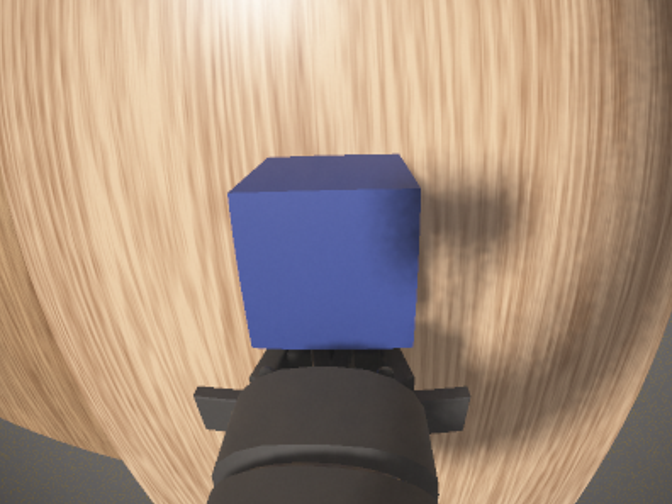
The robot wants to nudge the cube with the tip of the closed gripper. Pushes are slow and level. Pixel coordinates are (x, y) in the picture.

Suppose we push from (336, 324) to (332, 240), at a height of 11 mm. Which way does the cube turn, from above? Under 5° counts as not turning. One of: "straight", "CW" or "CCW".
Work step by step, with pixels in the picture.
In the picture, it goes mostly up.
The center of mass is at (331, 242). Projected to the push's height, it's at (333, 227).
The push's line passes through the center of mass.
Pushing up, through the center of mass, slides it with almost no turn.
Answer: straight
